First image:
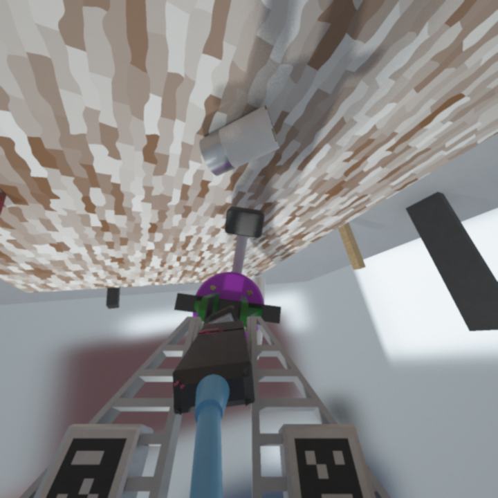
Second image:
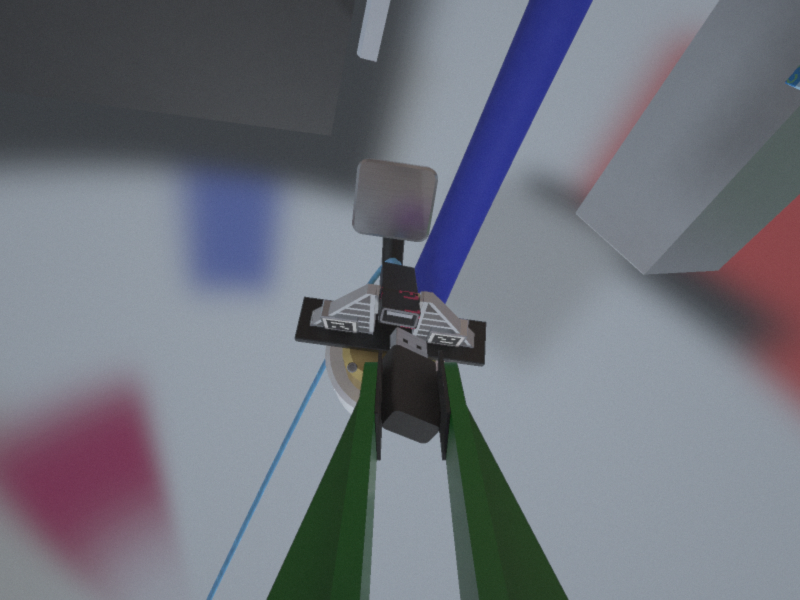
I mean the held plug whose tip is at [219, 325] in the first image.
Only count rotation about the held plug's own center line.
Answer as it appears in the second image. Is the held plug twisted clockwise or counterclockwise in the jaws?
clockwise
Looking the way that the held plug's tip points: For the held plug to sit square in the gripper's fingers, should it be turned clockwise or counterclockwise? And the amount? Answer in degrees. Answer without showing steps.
31° counterclockwise
